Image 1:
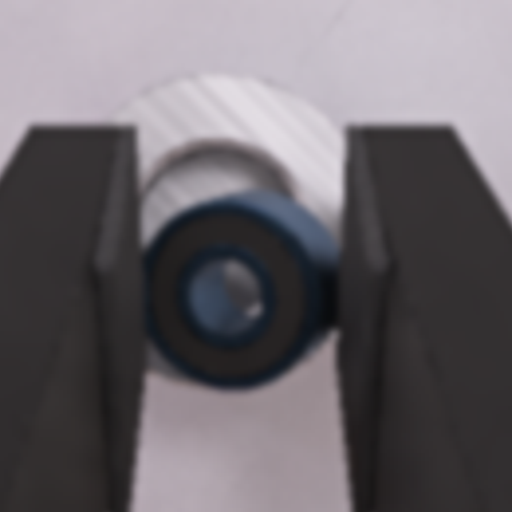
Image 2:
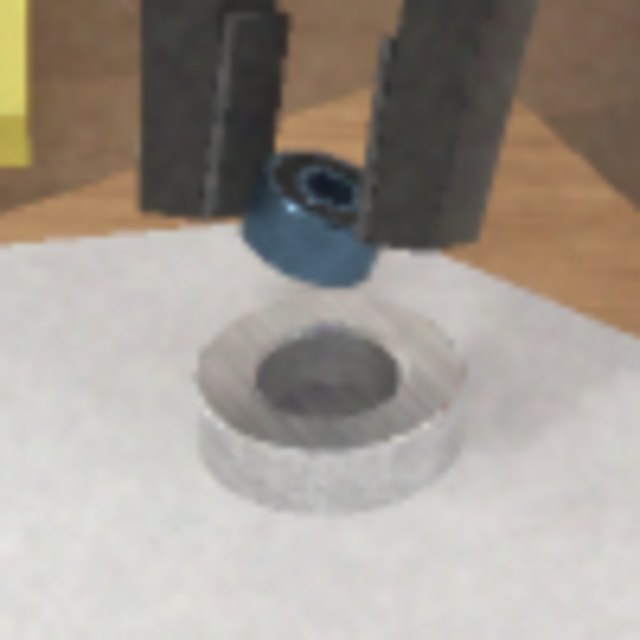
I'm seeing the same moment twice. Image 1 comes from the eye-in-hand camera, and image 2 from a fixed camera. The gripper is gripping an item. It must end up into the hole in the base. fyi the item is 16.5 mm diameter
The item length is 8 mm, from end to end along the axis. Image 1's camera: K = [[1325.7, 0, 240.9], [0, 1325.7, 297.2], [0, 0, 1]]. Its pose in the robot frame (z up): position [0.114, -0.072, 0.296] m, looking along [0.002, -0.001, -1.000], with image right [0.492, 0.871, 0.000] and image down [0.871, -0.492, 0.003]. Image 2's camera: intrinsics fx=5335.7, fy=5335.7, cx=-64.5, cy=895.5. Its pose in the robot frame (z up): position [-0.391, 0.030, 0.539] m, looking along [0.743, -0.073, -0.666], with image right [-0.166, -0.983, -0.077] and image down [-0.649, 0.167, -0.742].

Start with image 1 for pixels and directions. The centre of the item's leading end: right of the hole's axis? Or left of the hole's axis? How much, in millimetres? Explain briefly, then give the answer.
Bottom at (256, 281), hole at (217, 231)
Gap along the axis ≈ 13.6 mm
Pushed straight in, it lands at (255, 282)
Its miss has a component of 37.7 px right
Scale that way ≈ 10.02 px/mm
Offset = 37.7 / 10.02 = 3.8 mm
Final answer: right, 3.8 mm
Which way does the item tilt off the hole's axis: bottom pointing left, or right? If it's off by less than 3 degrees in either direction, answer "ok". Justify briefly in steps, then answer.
Bottom at (256, 281)
10 mm back along its center line: (217, 301)
If it were straight, that would be at (258, 280)
The difference has a component of 40.3 px left
At about 12.16 px/mm, that's 40.3 / 12.16 = 3.3 mm
Its top leans asin(3.3 / 10) = 19° that way, so its bottom points right
Final answer: right
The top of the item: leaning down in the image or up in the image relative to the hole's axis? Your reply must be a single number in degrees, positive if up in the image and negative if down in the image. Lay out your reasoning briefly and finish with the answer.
Bottom at (256, 281)
10 mm back along its center line: (217, 301)
If it were straight, that would be at (258, 280)
The difference has a component of 20.7 px down in the image
At about 12.16 px/mm, that's 20.7 / 12.16 = 1.7 mm
Its top leans asin(1.7 / 10) = 10° that way, so its bottom points up in the image
Final answer: -10
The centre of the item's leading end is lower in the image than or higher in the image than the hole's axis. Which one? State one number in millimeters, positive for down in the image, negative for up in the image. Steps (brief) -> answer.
Bottom at (256, 281), hole at (217, 231)
Gap along the axis ≈ 13.6 mm
Pushed straight in, it lands at (255, 282)
Its miss has a component of 51.8 px down in the image
Scale that way ≈ 10.02 px/mm
Offset = 51.8 / 10.02 = 5.2 mm
Final answer: 5.2
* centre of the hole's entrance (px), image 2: (327, 371)
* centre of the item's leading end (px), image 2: (306, 246)
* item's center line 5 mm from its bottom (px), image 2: (321, 211)
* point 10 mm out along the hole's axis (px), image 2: (325, 301)
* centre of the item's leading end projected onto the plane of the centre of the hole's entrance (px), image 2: (310, 341)
